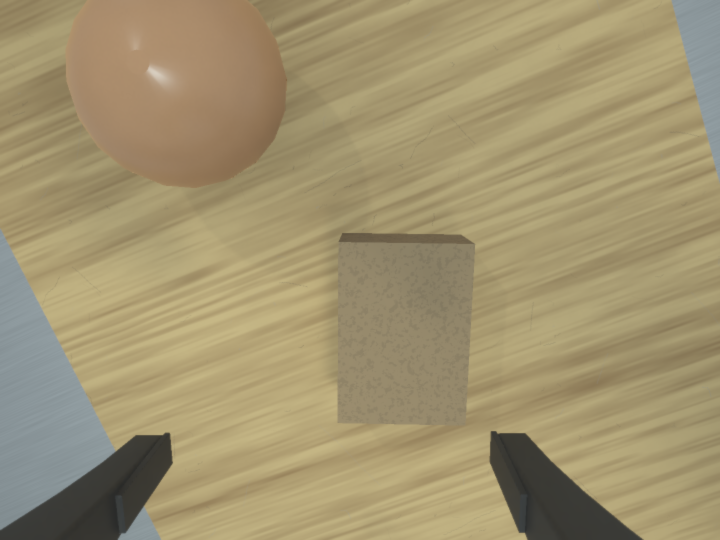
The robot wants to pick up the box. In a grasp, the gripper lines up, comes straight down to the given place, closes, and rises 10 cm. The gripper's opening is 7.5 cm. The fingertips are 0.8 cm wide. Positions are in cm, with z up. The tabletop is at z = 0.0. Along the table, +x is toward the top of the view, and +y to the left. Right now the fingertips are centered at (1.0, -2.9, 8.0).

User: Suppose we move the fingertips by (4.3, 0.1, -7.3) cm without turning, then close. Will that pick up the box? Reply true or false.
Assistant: false
